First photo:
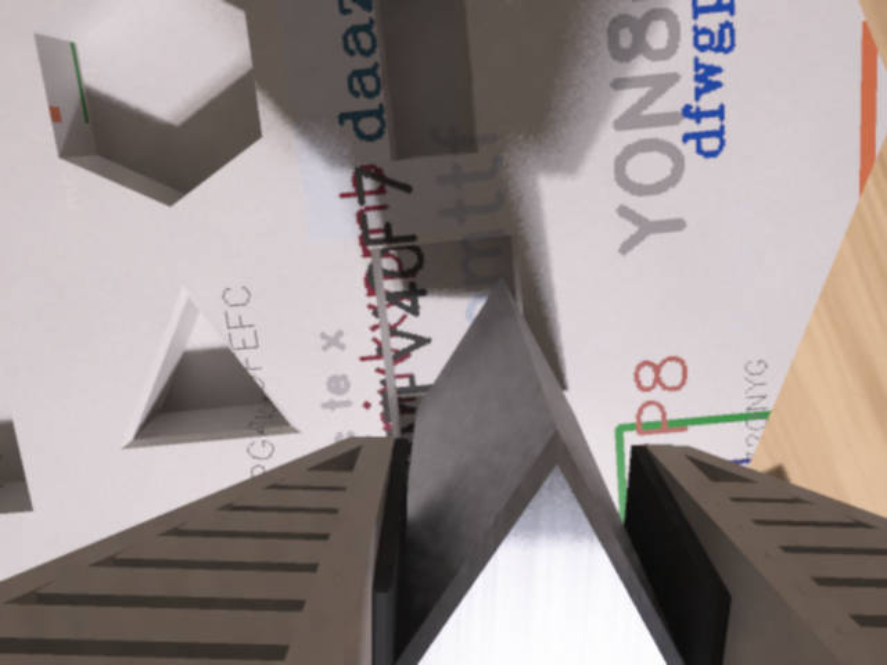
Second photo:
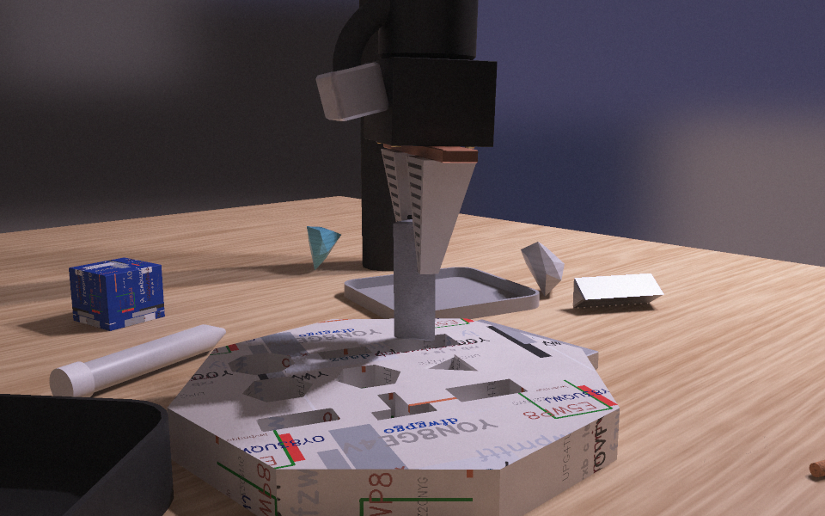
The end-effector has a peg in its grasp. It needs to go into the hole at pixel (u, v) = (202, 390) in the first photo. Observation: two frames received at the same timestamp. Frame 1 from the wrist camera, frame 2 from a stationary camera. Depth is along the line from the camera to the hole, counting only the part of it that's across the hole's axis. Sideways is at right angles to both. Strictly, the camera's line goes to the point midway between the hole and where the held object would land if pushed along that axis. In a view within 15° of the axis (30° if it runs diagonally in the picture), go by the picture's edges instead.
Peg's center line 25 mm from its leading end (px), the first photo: (509, 422)

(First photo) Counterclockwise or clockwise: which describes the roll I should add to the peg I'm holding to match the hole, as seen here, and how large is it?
Counterclockwise, 7°.

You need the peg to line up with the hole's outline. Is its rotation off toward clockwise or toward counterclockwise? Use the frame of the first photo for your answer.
It's off toward clockwise.
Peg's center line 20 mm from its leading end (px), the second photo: (417, 301)

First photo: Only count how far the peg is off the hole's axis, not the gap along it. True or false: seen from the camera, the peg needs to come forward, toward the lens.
False

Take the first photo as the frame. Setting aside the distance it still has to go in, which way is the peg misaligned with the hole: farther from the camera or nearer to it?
Nearer
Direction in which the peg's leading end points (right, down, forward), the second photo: [0.00, 0.98, 0.20]
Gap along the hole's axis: 1.8 mm

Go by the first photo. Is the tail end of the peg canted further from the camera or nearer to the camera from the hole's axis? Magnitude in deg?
0°

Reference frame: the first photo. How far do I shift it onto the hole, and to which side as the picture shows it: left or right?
38.5 mm to the left

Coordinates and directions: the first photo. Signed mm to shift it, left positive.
38.5 mm
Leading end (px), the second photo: (417, 336)
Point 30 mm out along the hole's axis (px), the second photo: (451, 306)
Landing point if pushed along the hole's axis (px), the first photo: (496, 361)
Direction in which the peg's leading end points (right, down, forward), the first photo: [0.01, -0.23, 0.97]
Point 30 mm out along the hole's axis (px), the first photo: (126, 468)
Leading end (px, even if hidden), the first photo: (497, 364)
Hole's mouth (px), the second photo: (451, 364)
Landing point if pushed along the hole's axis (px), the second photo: (417, 339)
